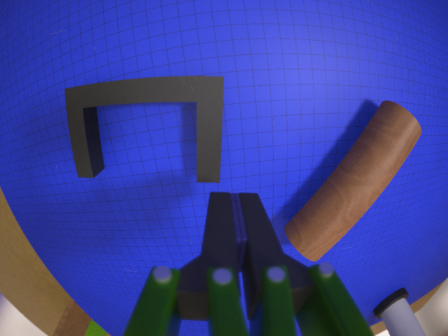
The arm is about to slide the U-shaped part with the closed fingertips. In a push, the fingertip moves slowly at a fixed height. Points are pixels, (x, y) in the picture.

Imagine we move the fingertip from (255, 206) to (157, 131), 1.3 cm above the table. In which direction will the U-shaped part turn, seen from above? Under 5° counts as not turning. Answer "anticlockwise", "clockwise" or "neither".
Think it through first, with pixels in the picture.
In the picture, it goes mostly left.
The center of mass is at (139, 115).
The push's line passes through the center of mass.
Pushing left, through the center of mass, slides it with almost no turn.
Answer: neither
